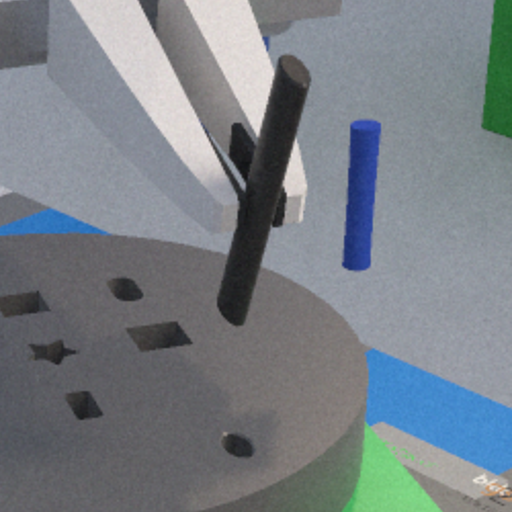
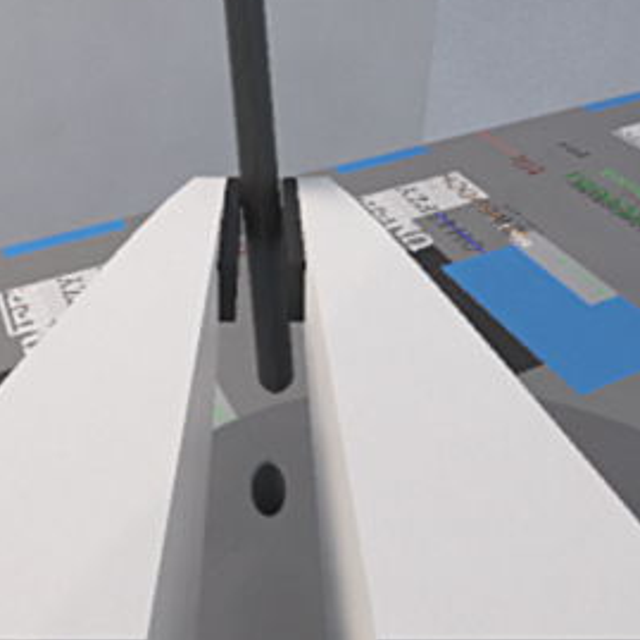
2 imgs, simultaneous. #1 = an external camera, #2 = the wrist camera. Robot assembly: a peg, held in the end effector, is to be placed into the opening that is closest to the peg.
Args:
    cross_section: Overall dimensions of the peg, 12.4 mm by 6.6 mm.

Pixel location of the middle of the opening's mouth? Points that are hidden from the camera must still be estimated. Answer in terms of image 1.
(237, 444)
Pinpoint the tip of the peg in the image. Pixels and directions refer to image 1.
(230, 311)
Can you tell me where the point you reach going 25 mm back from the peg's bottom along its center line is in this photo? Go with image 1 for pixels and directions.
(252, 230)
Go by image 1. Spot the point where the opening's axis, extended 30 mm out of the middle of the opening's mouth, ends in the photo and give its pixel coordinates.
(241, 337)
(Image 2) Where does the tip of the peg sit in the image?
(276, 377)
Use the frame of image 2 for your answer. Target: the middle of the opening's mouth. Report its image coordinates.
(269, 487)
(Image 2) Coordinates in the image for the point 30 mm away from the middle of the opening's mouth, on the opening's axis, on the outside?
(269, 378)
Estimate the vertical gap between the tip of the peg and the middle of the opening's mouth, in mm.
35.1
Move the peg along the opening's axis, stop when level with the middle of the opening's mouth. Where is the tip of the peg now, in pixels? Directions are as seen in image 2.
(274, 508)
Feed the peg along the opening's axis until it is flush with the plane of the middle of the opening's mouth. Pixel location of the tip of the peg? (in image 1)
(226, 436)
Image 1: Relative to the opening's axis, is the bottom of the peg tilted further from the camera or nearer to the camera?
further
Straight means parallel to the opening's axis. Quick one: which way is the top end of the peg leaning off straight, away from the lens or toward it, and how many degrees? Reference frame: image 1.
Toward the lens, 14°
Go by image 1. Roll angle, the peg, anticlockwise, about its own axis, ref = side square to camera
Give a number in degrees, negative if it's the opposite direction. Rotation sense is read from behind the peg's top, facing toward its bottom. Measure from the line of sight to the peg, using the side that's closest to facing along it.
28
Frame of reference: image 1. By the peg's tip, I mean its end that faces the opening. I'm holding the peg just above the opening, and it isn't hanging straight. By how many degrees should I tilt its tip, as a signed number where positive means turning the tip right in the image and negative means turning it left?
10°
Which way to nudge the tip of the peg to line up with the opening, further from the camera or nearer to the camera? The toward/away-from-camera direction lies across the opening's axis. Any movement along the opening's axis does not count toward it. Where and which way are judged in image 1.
nearer
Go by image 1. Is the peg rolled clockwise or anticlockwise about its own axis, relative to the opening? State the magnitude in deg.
0°
